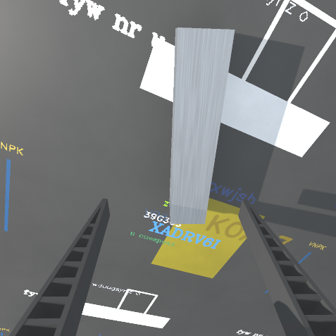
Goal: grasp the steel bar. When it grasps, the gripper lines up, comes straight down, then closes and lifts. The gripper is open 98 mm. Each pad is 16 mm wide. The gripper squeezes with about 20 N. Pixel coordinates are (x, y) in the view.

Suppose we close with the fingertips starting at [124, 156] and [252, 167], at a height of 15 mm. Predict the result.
It's held firmly, and lifts cleanly.
